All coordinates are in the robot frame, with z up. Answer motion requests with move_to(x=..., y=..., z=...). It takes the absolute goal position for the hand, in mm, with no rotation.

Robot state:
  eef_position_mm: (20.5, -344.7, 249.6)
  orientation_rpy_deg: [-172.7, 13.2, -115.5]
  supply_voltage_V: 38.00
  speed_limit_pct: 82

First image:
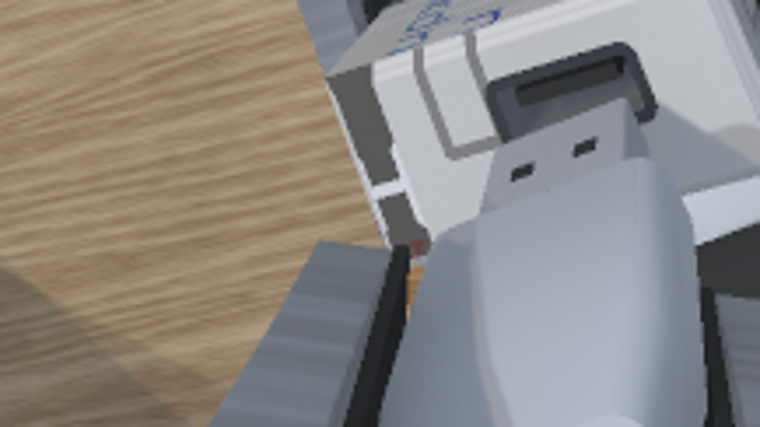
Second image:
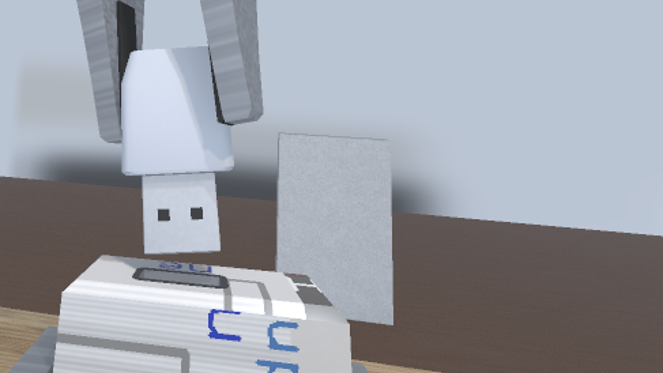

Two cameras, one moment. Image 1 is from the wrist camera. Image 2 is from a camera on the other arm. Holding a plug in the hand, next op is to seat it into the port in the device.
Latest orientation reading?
[-172.7, 13.2, -115.5]
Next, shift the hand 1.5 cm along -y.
move_to(x=20.5, y=-359.7, z=249.6)
